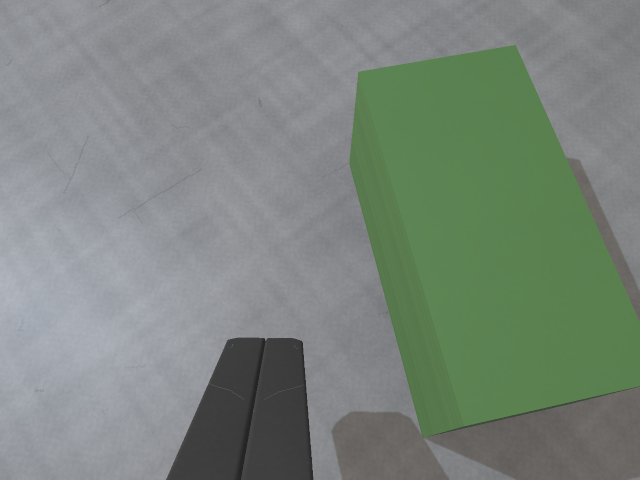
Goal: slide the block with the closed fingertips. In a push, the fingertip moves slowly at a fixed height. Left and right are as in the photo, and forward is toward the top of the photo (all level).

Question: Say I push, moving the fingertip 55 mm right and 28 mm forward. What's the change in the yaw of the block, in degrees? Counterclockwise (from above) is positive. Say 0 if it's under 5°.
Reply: 35
